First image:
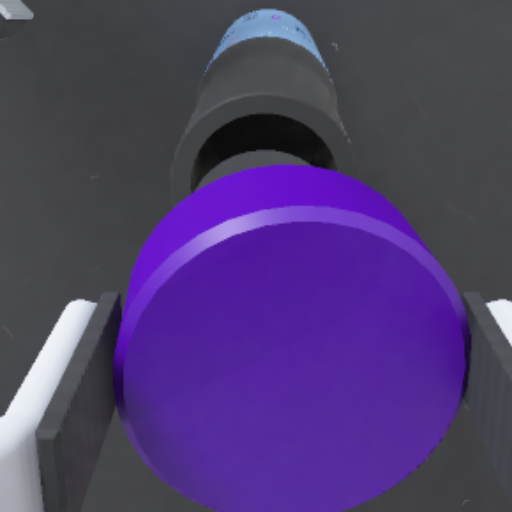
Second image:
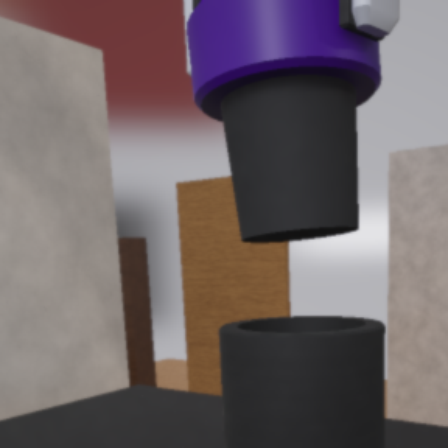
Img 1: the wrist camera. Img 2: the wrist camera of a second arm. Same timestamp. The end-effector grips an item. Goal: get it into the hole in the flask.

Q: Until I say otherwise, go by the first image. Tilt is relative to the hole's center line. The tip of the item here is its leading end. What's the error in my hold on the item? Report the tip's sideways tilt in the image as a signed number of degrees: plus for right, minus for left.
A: -5°
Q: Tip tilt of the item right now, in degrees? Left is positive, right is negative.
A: +5°
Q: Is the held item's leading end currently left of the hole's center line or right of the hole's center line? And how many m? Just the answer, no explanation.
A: 0.000 m
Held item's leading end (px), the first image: (262, 223)
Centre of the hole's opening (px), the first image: (264, 185)
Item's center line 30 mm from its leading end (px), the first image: (288, 340)
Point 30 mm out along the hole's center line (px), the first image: (262, 267)
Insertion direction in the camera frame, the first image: [0.00, -0.27, 0.96]
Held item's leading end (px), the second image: (300, 235)
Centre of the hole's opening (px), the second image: (301, 324)
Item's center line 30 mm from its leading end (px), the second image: (284, 59)
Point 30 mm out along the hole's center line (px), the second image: (297, 153)
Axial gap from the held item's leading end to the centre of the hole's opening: 0.016 m
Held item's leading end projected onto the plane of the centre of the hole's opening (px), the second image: (302, 324)
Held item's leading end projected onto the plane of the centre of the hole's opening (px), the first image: (263, 185)
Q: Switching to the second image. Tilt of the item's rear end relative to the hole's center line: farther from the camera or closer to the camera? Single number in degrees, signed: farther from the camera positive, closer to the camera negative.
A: +4
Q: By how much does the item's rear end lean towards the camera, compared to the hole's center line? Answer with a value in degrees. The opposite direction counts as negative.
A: -4
